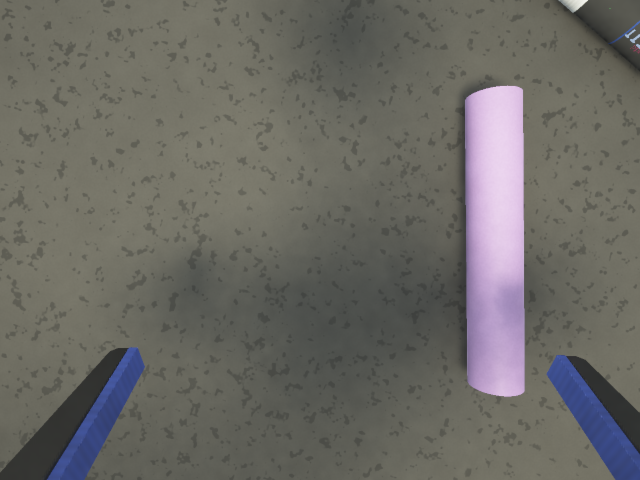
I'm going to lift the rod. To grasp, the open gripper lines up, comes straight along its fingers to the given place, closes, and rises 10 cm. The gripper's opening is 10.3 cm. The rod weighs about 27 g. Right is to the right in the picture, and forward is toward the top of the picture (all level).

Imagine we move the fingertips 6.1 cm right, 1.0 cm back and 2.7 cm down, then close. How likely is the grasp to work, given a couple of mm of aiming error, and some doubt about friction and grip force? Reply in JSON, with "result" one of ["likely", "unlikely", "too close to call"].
{"result": "unlikely"}

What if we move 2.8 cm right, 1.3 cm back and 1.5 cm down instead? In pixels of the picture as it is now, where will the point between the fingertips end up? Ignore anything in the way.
(436, 384)

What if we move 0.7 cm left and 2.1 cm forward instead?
(319, 279)

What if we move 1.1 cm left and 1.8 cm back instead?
(303, 431)

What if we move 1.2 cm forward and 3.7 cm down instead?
(338, 288)
